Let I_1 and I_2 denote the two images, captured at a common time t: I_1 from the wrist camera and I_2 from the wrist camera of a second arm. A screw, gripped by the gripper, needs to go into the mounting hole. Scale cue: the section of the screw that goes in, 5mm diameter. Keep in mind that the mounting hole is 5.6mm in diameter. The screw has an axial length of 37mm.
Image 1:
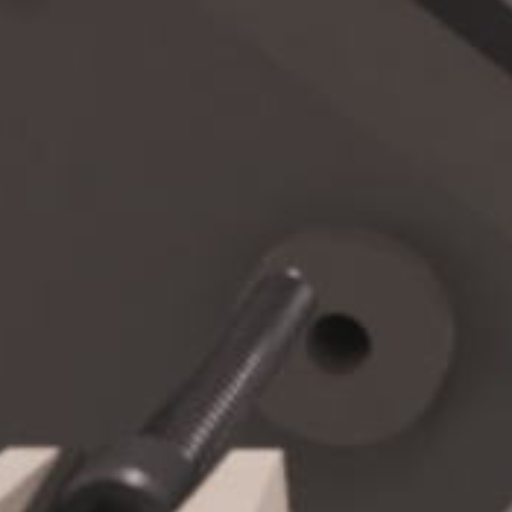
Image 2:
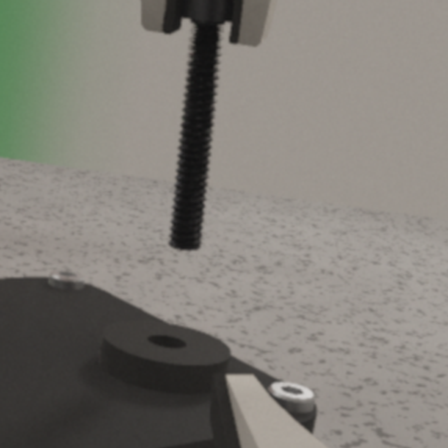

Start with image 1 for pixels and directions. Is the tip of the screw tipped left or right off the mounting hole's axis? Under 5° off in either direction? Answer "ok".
ok
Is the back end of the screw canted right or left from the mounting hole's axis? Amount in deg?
Left, 3°
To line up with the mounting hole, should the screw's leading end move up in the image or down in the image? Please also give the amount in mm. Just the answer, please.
Down, 8.1 mm
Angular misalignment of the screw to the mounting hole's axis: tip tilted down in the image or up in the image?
Up
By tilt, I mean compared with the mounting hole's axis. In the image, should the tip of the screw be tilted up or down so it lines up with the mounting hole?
down
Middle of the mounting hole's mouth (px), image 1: [337, 344]
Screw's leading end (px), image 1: [287, 297]
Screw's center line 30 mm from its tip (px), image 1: [156, 477]
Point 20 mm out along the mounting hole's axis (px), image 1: [285, 435]
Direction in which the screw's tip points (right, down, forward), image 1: [0.06, -0.36, 0.93]
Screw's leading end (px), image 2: [184, 246]
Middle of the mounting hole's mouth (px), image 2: [166, 341]
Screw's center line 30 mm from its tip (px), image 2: [206, 35]
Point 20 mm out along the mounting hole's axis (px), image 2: [190, 202]
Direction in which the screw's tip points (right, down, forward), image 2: [-0.07, 0.95, 0.30]
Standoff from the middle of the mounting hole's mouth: 12.1 mm
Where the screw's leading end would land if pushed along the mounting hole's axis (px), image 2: [171, 325]
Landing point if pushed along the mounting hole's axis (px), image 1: [319, 252]
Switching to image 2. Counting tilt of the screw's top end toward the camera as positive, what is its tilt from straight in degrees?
3°
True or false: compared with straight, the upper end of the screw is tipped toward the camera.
True
